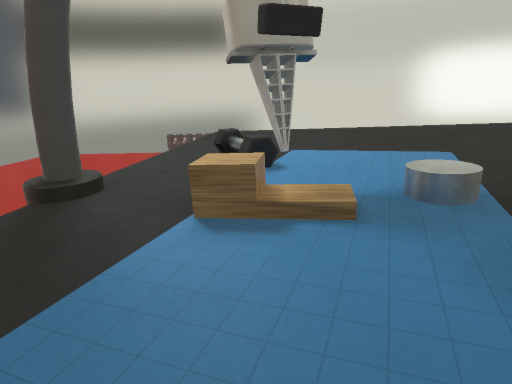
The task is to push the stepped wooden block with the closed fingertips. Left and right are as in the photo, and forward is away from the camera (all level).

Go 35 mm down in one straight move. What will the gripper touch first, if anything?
Nothing
